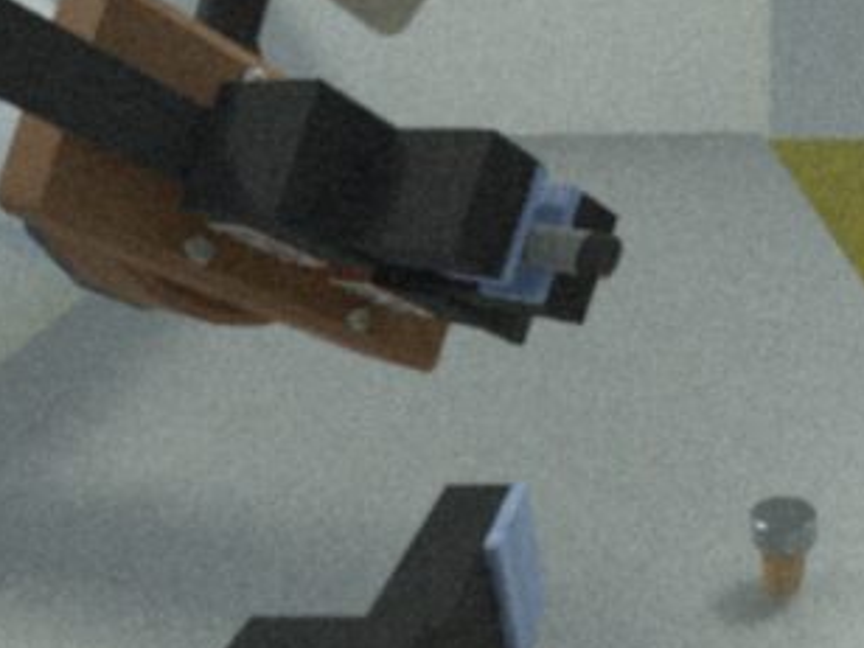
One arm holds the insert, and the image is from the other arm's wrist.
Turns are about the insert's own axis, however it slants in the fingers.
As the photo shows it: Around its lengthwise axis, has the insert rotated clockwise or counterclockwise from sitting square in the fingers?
clockwise
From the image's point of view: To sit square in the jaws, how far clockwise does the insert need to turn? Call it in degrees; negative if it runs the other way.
-8
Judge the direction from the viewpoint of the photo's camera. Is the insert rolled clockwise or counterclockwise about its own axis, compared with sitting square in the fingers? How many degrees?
clockwise, 8°
